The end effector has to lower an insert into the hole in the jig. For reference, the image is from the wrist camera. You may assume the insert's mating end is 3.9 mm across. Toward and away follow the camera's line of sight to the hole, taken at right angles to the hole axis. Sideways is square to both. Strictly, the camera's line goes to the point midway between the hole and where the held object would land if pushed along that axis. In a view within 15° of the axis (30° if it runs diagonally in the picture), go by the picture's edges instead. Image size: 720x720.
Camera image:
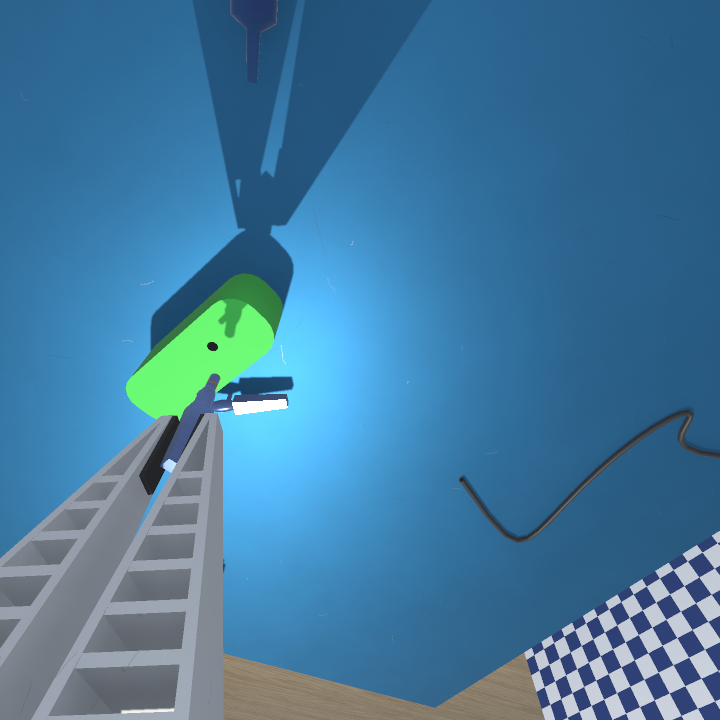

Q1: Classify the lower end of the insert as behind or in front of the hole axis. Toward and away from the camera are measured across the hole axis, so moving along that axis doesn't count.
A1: Behind
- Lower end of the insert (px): (215, 377)
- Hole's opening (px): (212, 346)
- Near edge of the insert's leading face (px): (217, 373)
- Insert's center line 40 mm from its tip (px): (179, 452)
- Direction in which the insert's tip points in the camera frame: [-0.01, -0.54, 0.84]
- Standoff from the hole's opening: 15 mm
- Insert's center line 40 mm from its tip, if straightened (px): (180, 451)
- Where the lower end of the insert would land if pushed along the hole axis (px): (225, 356)
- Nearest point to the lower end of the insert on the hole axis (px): (201, 367)
